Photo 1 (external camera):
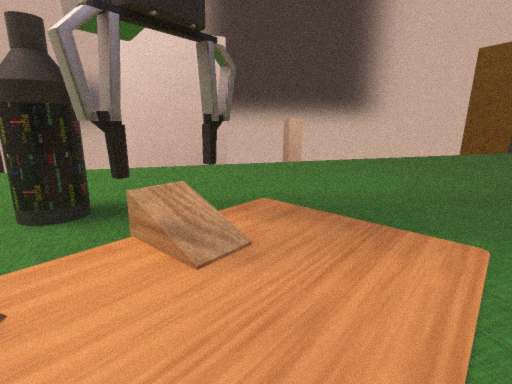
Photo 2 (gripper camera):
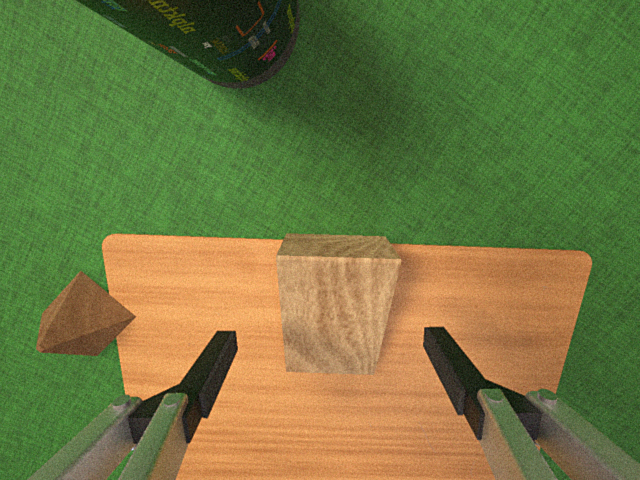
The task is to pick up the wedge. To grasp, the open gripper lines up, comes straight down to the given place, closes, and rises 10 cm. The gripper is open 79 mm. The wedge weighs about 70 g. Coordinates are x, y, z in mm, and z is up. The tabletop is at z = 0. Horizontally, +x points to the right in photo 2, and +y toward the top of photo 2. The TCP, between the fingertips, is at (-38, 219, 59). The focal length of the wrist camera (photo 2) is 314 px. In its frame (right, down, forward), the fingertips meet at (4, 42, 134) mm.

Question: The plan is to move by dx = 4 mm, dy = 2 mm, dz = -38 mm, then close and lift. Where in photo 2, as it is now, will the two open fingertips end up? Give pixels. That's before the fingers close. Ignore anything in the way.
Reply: (263, 296) and (410, 293)

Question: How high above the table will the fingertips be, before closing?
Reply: 21 mm

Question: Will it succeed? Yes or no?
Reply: Yes

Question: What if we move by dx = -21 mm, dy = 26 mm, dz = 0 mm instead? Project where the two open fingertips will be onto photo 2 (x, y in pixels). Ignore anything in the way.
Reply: (181, 284) and (376, 279)
